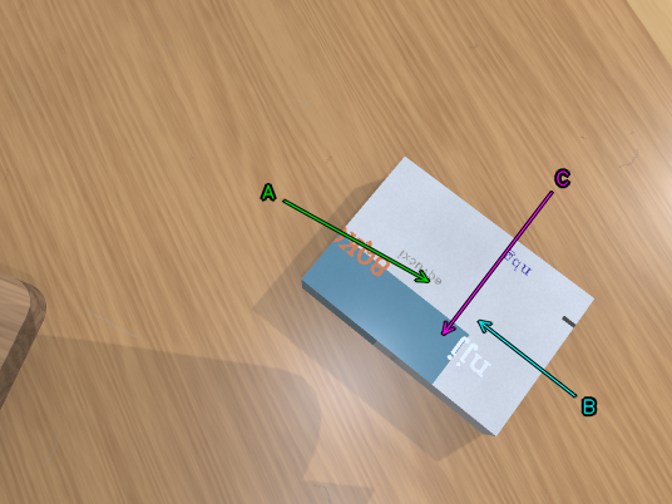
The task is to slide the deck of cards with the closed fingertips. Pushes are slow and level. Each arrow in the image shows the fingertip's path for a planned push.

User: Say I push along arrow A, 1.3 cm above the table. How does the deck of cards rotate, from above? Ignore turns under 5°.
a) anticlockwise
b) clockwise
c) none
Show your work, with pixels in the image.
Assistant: The push goes from (284, 201) to (427, 280).
In the image, it goes mostly right.
The center of mass is at (443, 293).
The push's line passes through the center of mass.
Pushing right, through the center of mass, slides it with almost no turn.
Answer: c
